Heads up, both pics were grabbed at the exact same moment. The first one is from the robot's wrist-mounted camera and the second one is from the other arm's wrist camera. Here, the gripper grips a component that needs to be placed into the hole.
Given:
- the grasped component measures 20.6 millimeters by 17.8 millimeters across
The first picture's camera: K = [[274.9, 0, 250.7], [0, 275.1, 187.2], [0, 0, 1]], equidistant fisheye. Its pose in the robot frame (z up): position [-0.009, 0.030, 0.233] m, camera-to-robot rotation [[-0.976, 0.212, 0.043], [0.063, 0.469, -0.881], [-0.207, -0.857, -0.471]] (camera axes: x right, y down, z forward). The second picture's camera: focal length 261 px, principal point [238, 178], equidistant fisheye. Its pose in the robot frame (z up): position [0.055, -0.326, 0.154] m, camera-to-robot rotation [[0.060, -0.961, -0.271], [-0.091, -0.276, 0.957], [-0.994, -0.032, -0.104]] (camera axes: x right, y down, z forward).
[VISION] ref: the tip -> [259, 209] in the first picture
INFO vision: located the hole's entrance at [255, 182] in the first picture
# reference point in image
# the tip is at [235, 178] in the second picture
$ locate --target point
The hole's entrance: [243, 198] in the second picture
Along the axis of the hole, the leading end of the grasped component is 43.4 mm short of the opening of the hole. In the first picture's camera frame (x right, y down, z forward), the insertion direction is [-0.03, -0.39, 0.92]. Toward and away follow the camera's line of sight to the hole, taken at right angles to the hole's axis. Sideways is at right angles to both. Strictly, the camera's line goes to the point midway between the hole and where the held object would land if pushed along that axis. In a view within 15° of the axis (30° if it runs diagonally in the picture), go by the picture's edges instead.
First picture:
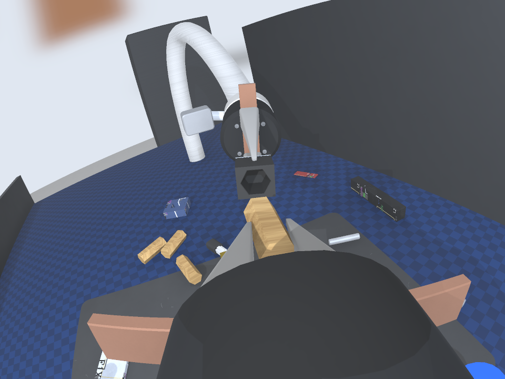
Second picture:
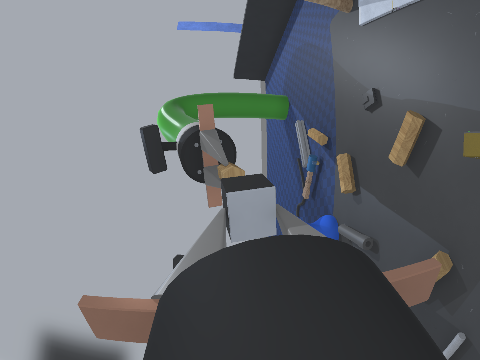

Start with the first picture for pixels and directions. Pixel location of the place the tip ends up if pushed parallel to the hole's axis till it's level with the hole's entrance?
[255, 184]
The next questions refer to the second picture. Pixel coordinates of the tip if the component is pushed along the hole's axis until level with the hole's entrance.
[246, 197]
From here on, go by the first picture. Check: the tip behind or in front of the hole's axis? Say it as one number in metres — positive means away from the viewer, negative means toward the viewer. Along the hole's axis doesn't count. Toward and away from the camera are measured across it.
+0.002
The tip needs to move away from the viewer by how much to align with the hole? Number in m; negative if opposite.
-0.002
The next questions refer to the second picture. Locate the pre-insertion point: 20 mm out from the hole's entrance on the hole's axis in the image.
[237, 188]
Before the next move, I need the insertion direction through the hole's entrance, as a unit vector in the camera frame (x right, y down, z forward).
[0.19, 0.29, -0.94]
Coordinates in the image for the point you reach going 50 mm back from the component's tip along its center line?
[227, 171]
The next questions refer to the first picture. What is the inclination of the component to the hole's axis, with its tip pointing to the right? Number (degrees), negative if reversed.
-8
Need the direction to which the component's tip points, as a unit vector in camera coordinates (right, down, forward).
[-0.17, -0.37, 0.91]
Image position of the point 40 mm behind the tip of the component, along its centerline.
[273, 243]
